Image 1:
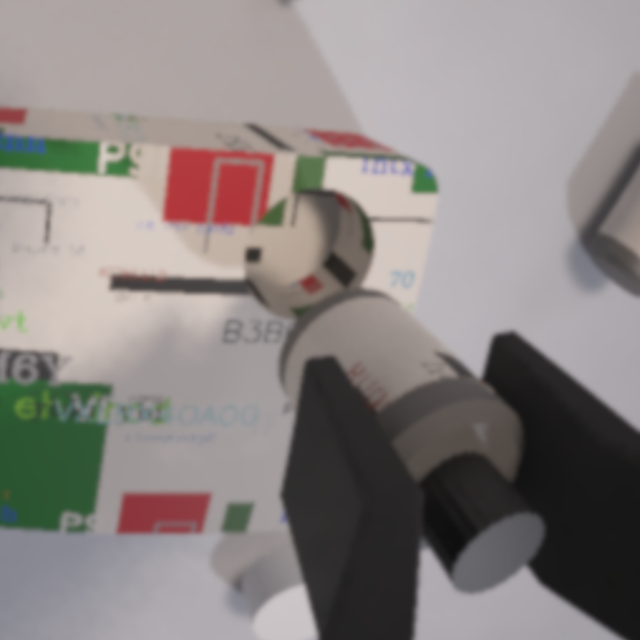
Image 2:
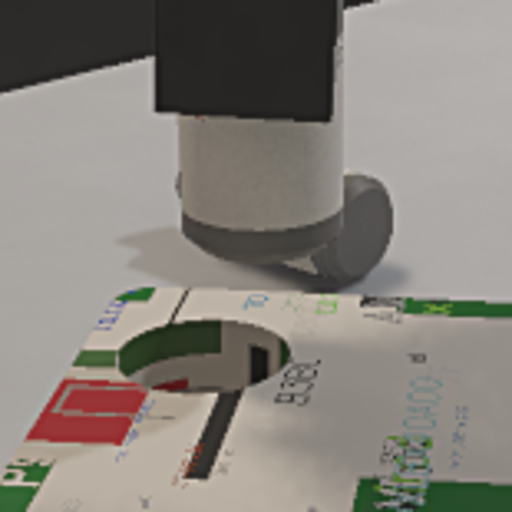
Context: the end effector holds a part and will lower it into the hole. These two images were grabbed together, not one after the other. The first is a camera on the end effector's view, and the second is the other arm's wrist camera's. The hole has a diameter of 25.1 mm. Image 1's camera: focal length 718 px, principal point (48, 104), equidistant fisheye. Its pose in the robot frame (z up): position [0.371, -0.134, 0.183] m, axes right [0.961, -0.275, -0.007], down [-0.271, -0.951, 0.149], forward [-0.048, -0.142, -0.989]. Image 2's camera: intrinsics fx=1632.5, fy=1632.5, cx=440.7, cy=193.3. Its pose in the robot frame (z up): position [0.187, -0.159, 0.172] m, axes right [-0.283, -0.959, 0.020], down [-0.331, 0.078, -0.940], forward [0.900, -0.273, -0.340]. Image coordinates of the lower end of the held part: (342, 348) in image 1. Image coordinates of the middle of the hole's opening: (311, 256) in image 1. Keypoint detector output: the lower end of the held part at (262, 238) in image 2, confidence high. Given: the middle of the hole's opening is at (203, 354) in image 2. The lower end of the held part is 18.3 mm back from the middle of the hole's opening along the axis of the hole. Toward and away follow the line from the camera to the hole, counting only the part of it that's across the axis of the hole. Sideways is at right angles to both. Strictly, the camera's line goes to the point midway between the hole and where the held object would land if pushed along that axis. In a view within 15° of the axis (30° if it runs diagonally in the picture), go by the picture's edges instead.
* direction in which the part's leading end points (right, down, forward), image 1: [0.01, -0.15, 0.99]
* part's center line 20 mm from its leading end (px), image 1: (393, 414)
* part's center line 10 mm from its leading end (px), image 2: (261, 171)
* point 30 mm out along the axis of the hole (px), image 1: (380, 329)
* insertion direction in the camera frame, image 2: [-0.02, 0.94, 0.34]
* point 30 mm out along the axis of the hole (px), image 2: (197, 159)
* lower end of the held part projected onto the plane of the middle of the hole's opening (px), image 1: (305, 302)
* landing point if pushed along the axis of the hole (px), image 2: (265, 355)
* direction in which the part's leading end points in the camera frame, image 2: [-0.02, 0.94, 0.34]
